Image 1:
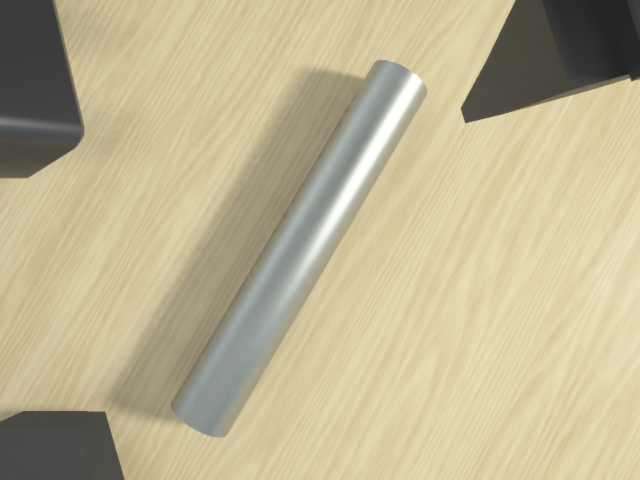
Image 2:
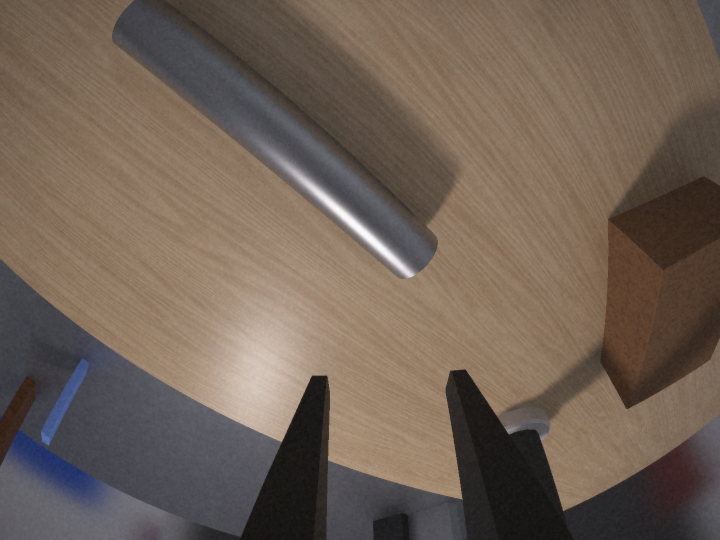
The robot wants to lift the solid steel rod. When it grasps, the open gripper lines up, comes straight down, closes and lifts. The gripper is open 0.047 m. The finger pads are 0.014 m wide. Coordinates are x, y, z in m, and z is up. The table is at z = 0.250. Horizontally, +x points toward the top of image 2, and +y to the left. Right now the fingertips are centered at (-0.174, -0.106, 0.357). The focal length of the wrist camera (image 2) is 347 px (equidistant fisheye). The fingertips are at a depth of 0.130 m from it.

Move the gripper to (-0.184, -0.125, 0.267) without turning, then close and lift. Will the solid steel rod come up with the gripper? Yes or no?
No

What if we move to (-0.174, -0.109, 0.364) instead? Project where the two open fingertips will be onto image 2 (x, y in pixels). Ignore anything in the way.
(334, 400) and (457, 394)

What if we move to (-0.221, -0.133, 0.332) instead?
(386, 399) and (470, 393)

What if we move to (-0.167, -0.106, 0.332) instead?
(330, 327) and (439, 324)

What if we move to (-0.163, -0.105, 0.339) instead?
(326, 332) and (441, 328)
